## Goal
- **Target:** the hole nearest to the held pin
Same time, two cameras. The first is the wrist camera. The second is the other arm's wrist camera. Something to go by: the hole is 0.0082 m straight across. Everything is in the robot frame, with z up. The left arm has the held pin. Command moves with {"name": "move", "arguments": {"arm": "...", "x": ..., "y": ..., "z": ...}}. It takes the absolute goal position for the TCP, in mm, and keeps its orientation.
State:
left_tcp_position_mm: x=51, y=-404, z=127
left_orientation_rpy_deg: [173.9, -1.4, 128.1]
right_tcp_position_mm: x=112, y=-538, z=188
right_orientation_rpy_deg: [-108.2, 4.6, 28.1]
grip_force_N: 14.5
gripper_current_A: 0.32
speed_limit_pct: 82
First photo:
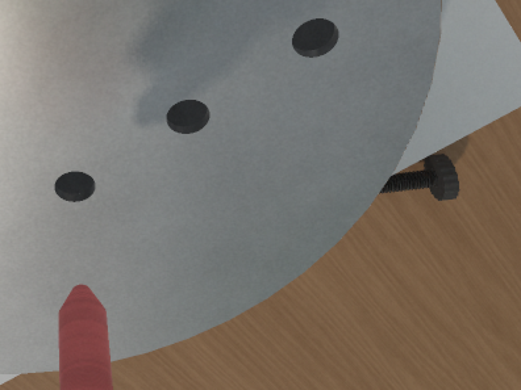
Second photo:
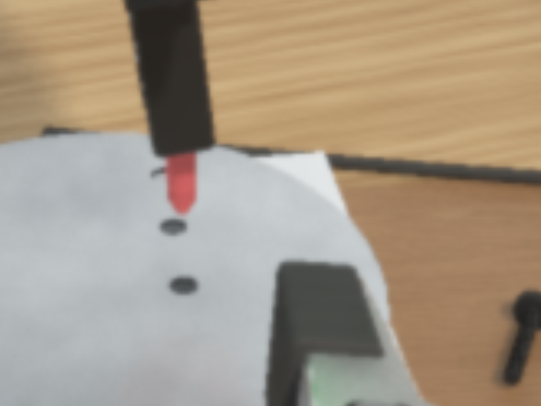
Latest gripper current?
0.32 A
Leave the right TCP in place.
{"name": "move", "arguments": {"arm": "right", "x": 112, "y": -538, "z": 188}}
